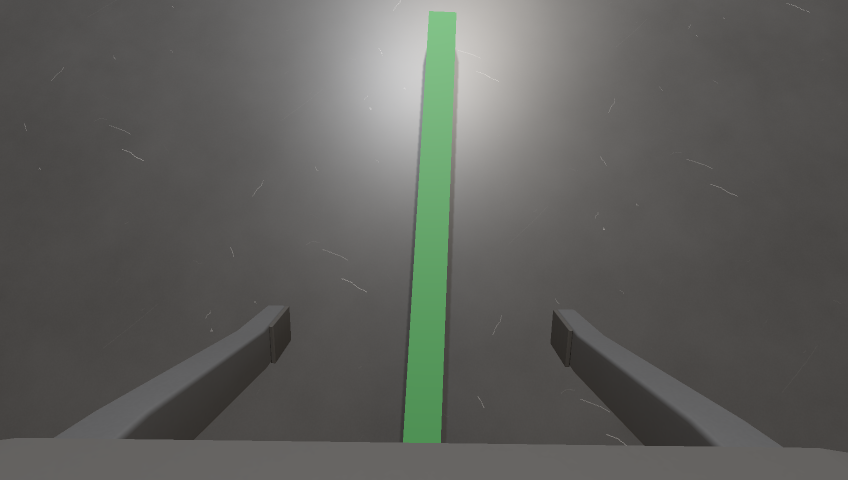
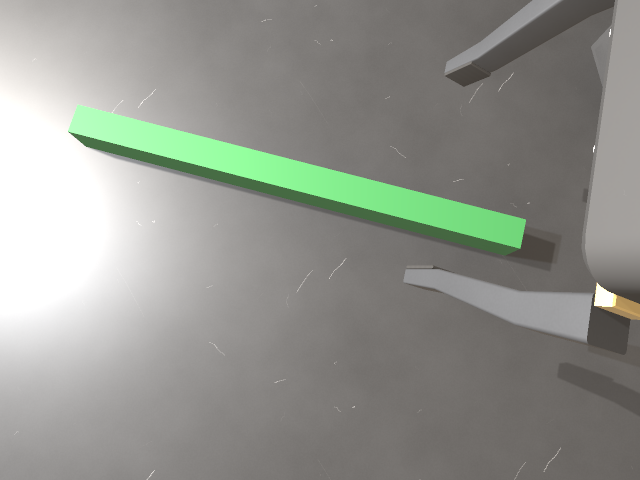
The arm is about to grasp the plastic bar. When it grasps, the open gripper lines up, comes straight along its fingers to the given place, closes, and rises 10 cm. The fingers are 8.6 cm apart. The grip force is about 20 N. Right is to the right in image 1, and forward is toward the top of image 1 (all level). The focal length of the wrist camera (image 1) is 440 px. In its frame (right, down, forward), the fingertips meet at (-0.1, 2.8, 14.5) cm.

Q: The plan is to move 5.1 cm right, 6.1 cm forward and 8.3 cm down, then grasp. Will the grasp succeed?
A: No.

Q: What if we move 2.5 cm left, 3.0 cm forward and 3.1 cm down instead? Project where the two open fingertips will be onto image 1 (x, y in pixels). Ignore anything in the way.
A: (257, 259) and (463, 262)

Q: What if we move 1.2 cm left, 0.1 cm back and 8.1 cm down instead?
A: (312, 345) and (483, 347)

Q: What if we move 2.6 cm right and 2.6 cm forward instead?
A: (372, 248) and (620, 251)

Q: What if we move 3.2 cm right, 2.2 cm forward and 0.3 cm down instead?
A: (389, 261) and (634, 264)

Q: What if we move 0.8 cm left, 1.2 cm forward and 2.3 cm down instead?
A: (288, 299) and (510, 302)

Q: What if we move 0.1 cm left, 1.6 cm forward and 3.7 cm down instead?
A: (315, 294) and (520, 297)

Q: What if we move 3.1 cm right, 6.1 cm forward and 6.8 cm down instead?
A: (398, 220) and (564, 222)

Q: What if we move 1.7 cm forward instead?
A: (295, 272) and (547, 276)
